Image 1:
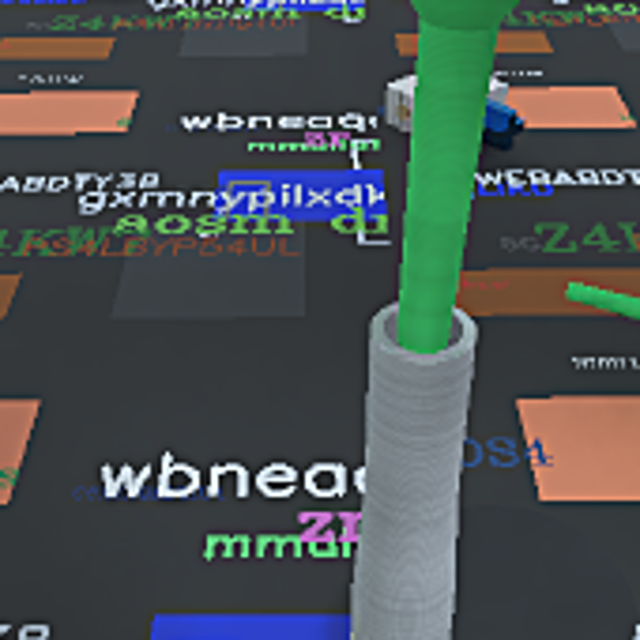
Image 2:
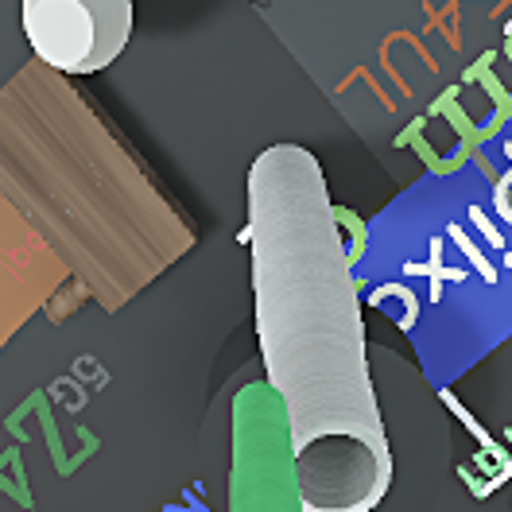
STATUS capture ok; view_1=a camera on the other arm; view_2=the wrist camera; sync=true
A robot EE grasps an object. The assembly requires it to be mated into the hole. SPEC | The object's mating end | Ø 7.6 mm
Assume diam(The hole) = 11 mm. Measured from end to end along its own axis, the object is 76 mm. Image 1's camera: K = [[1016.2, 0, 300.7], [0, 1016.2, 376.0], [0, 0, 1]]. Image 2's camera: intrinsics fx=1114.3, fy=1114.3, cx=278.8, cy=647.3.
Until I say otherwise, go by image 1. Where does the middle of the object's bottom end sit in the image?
(422,339)

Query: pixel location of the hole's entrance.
(423,327)

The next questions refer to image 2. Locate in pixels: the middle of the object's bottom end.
(259,407)

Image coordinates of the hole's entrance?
(335,473)

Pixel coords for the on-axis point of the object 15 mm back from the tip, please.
(264,476)

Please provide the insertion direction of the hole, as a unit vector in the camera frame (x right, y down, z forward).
[-0.04, -0.58, 0.81]

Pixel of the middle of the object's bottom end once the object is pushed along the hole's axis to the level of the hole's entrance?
(257,370)

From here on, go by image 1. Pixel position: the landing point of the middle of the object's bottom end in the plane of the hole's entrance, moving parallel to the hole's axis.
(417,408)

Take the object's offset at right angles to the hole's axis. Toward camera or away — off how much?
16.9 mm toward the camera.

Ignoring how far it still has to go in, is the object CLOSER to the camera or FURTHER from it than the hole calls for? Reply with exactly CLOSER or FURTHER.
CLOSER

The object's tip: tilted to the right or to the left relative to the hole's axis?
Left

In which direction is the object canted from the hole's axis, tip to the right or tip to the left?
Left

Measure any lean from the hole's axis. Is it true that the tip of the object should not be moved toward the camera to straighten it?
Yes

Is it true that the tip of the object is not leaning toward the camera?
No

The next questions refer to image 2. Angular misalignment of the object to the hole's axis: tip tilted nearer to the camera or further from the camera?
Nearer

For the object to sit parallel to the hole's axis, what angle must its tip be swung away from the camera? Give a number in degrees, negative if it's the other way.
4.2
